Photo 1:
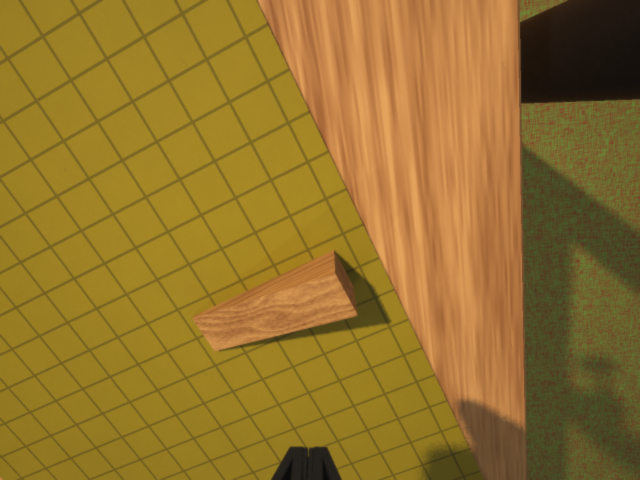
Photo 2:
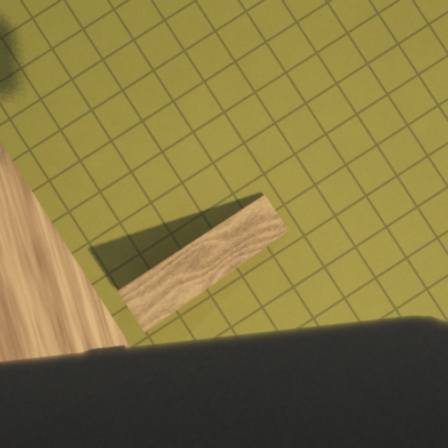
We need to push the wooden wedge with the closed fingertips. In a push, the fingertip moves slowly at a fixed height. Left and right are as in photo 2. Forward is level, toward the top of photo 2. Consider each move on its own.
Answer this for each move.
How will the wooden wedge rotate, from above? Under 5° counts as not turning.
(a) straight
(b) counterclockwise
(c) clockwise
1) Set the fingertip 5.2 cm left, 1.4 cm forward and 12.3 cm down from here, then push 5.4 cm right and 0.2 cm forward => b
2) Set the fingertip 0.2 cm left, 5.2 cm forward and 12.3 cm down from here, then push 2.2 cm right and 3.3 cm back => c
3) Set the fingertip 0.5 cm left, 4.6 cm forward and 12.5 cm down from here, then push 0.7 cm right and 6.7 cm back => b
